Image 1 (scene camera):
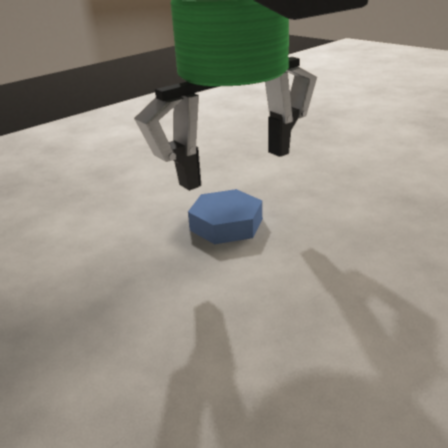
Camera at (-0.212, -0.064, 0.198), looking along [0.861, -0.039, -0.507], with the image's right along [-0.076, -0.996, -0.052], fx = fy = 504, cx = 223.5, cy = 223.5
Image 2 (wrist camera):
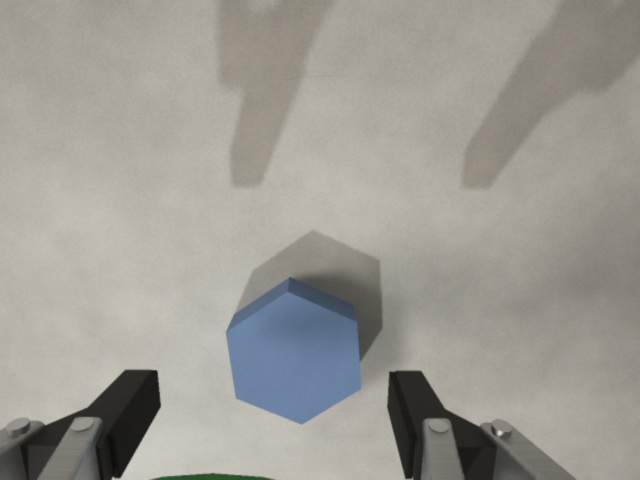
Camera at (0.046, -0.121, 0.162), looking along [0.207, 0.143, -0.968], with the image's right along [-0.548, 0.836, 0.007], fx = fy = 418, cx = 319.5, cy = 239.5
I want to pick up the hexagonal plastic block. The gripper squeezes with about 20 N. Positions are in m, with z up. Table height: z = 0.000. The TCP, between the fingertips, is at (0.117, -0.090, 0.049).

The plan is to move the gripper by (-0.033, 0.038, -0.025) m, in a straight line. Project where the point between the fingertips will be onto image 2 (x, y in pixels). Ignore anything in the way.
(417, 330)

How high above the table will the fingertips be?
0.024 m

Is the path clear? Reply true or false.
true

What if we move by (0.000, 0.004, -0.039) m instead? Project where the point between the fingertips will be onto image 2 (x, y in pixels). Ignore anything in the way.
(292, 335)

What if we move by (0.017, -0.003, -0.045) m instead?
(257, 351)

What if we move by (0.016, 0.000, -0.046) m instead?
(265, 351)
